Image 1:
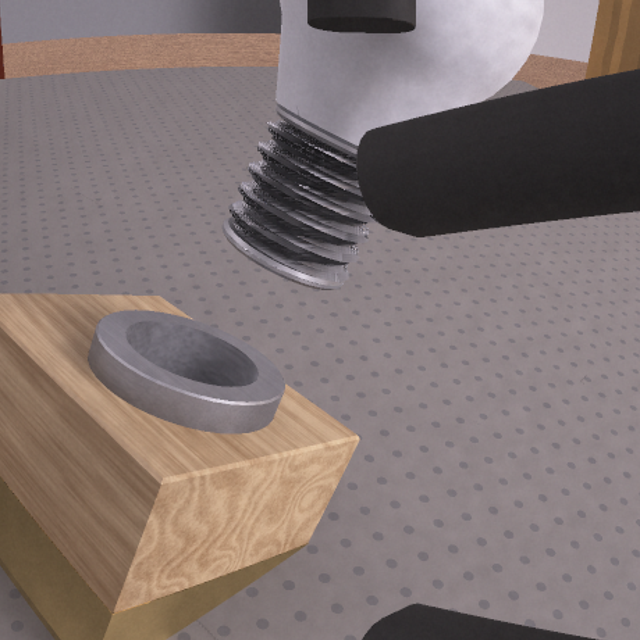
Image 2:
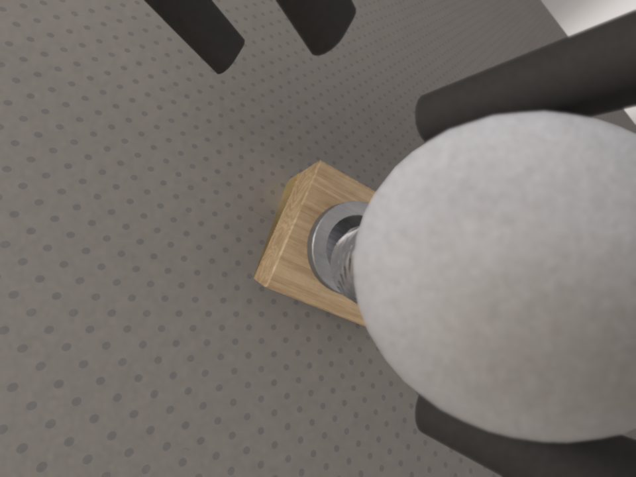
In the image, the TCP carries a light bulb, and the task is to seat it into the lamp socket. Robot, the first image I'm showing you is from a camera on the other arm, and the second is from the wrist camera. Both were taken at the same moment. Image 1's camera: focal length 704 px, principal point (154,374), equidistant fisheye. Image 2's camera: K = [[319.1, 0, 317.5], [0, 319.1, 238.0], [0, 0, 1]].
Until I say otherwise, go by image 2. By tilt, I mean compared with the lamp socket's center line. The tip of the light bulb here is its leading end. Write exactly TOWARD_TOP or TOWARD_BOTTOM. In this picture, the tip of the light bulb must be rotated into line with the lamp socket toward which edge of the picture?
TOWARD_TOP
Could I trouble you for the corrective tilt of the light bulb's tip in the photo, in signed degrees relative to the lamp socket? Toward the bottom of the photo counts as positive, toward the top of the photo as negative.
-3°
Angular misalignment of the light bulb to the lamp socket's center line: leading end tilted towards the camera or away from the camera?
away
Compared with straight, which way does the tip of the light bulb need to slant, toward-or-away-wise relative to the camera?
Toward the camera
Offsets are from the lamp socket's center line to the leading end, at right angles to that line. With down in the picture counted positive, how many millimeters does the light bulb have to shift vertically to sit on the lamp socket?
-5.4 mm
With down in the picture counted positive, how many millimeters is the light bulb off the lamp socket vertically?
5.4 mm
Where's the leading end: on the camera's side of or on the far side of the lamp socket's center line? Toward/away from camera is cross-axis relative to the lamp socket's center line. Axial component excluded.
camera's side
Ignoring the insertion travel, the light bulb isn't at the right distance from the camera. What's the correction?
Move it farther from the camera.
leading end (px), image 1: (281,255)
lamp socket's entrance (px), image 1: (192,351)
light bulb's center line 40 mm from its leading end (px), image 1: (376,61)
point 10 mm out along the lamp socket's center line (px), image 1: (209,305)
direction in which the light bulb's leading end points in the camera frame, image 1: [-0.36, 0.79, 0.49]
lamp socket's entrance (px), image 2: (357,248)
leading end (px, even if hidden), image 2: (366,264)
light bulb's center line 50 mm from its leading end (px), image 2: (478,268)
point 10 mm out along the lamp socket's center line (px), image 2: (370,249)
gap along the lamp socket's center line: 23.3 mm
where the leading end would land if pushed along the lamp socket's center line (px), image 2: (337,260)
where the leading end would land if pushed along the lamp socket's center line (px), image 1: (240,365)
